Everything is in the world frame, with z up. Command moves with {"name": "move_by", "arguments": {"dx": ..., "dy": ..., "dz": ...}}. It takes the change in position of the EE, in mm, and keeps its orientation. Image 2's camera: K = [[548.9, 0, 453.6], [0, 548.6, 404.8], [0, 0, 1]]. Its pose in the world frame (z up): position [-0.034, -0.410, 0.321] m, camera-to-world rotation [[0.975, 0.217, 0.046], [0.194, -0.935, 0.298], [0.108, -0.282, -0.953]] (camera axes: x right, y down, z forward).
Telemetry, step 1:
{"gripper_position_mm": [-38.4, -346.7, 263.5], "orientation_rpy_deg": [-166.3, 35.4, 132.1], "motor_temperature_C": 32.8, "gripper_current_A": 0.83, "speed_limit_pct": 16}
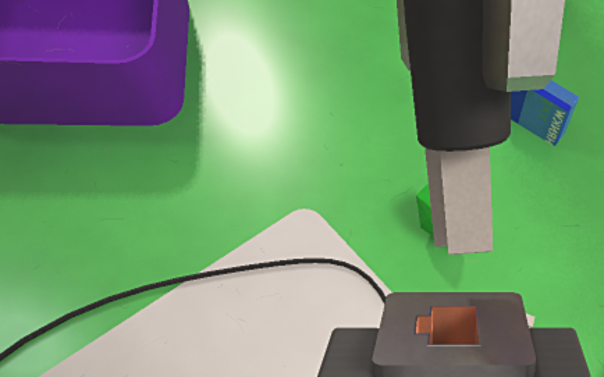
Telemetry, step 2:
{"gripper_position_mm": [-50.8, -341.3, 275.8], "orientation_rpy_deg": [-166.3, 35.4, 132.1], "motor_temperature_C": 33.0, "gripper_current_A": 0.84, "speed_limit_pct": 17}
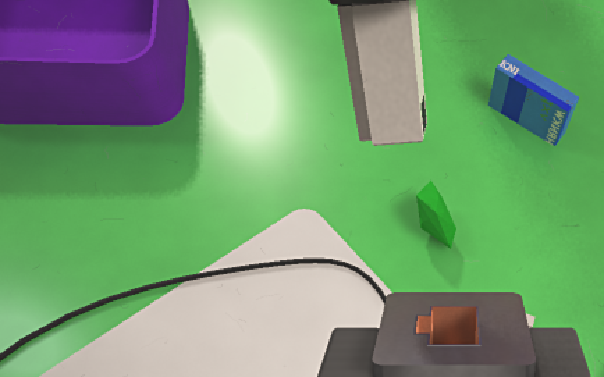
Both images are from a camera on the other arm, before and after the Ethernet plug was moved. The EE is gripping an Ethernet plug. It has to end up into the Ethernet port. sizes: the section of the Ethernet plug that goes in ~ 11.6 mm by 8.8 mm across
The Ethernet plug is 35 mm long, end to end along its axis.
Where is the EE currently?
[-50.8, -341.3, 275.8]
